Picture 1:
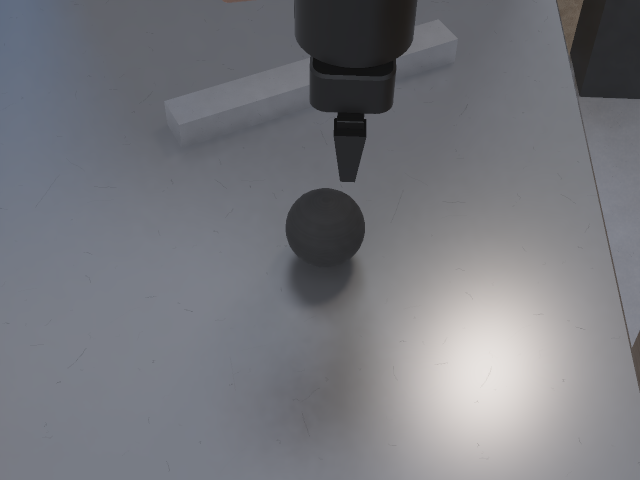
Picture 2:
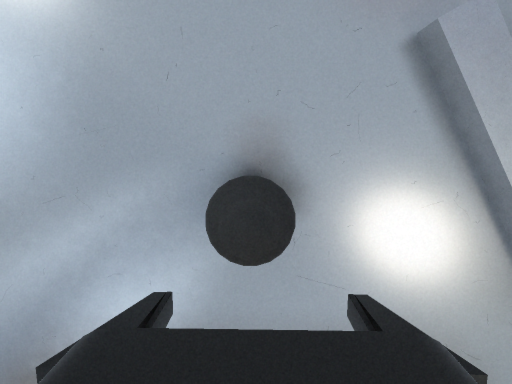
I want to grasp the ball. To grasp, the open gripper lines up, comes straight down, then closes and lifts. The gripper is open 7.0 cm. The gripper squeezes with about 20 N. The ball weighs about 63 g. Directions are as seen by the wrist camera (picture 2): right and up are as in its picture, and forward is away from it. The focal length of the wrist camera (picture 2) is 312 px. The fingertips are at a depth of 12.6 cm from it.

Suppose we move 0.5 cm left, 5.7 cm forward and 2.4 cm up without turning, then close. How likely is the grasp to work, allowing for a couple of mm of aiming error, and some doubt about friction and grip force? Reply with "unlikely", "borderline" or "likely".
unlikely
